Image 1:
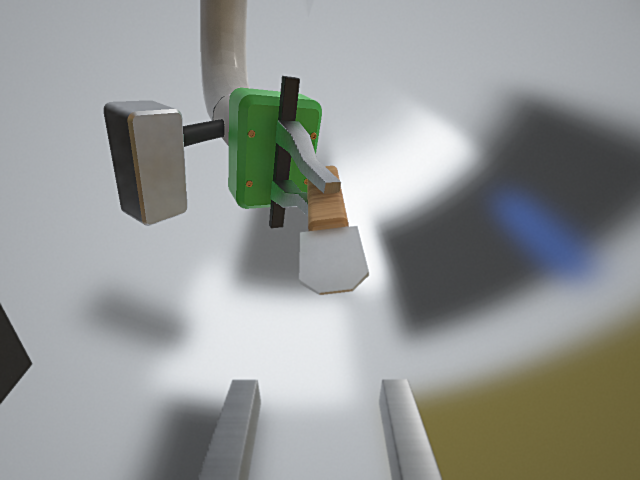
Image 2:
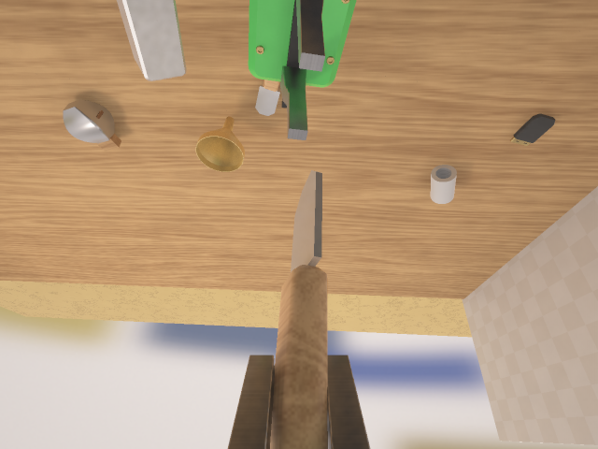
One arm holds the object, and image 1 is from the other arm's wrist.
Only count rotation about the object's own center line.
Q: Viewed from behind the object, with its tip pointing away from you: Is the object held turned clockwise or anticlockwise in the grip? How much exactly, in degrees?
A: Clockwise, 16.3 deg
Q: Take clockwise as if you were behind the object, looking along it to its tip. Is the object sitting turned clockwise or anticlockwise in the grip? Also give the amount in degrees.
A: Clockwise, 16.3 deg
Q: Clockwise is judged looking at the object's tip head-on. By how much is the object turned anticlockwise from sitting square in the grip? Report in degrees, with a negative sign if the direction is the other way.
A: 16.3
